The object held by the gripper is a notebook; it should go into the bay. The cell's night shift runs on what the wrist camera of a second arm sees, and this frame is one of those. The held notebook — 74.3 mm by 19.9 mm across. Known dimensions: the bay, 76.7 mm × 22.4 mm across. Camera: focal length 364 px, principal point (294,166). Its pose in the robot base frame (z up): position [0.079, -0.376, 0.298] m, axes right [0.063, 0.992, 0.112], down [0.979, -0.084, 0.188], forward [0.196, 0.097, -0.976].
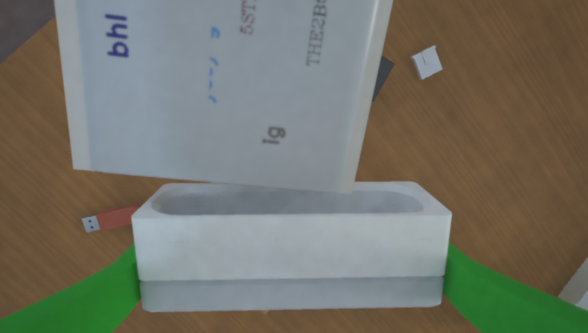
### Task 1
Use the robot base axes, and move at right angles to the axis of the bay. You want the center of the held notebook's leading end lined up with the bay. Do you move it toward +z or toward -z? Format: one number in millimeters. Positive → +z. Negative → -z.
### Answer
+2
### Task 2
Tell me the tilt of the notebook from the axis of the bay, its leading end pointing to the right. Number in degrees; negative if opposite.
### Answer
-6.4
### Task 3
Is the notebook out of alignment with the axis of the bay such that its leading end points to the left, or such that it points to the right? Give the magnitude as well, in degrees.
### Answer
Left, 6.4°
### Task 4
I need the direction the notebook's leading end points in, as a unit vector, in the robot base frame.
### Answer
[0.96, -0.17, -0.22]
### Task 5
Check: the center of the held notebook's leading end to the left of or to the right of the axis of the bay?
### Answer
Left
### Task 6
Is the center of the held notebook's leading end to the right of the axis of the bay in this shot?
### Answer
No
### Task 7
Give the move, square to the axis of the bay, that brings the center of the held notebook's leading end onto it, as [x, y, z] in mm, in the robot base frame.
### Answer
[1.3, 19.8, 1.8]
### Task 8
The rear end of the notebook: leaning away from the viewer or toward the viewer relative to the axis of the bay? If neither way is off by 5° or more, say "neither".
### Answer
Toward
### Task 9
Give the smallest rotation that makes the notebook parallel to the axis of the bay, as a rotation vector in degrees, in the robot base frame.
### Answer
[0, -9, 6]
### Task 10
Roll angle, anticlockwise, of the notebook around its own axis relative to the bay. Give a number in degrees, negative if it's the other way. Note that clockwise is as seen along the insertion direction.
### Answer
+2.0
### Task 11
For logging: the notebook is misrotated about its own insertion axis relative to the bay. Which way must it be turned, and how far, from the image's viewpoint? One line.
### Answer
clockwise 2.0 degrees
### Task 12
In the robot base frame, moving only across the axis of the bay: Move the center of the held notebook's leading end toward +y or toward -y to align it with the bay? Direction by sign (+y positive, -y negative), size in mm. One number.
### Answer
+20
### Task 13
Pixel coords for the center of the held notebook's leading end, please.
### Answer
(223,168)
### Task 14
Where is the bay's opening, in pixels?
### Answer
(292,197)
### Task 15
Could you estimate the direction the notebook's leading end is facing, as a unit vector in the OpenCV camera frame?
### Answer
[-0.13, 0.91, 0.38]
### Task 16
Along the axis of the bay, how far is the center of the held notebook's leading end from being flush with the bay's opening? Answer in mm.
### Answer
9 mm
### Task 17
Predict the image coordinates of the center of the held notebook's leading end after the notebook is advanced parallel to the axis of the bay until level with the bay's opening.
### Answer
(225,197)
